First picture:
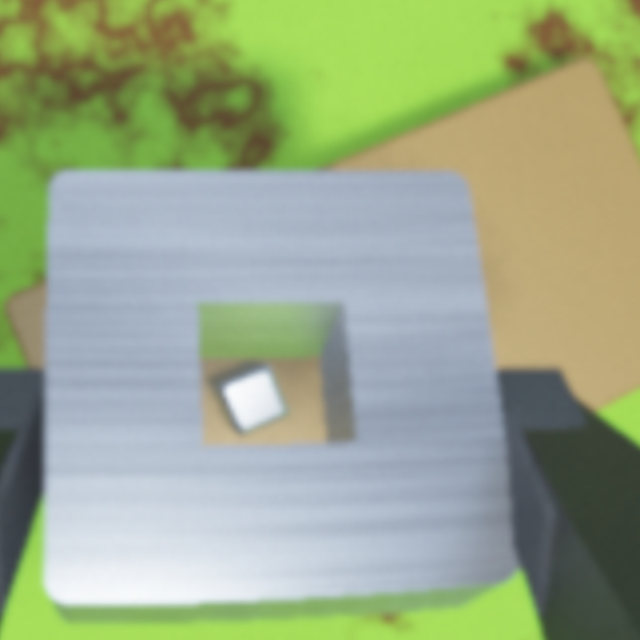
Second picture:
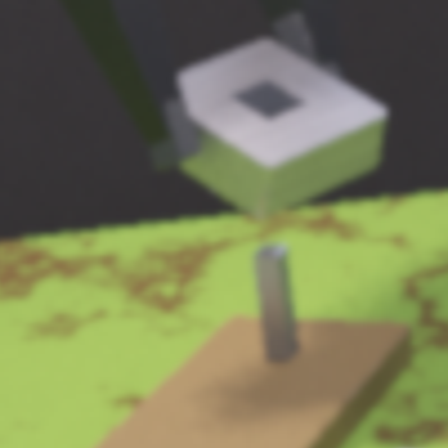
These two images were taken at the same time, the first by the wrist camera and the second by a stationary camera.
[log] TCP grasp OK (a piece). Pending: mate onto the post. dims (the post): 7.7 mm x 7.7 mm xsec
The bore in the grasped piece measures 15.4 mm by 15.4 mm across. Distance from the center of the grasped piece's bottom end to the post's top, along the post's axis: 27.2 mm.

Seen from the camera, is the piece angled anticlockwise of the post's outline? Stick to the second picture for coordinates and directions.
No
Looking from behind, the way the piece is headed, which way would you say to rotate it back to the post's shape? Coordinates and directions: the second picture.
Counterclockwise.
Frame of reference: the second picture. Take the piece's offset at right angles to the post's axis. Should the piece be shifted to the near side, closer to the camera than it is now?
Yes
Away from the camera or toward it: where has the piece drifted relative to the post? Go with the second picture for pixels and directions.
Away from it
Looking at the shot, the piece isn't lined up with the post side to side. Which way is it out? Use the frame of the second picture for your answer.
Right
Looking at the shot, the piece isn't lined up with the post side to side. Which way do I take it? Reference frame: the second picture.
Left
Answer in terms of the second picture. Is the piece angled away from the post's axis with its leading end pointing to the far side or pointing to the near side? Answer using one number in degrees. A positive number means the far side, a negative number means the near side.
16
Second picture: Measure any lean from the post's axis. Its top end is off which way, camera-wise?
Toward the camera.
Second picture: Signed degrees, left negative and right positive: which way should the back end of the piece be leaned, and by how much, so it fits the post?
-13°
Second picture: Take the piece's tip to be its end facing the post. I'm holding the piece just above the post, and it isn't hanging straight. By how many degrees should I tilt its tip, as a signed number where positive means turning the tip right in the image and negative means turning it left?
13°
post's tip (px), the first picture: (254, 400)
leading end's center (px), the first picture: (258, 420)
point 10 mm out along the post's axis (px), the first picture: (261, 404)
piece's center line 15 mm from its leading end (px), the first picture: (273, 379)
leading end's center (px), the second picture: (260, 153)
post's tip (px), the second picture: (269, 248)
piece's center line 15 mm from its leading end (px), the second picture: (267, 106)
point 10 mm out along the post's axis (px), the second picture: (265, 214)
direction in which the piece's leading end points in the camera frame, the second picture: [-0.14, 0.82, 0.56]
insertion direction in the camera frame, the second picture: [0.10, 0.94, 0.33]
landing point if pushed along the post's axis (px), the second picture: (272, 245)
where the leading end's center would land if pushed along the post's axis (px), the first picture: (239, 407)
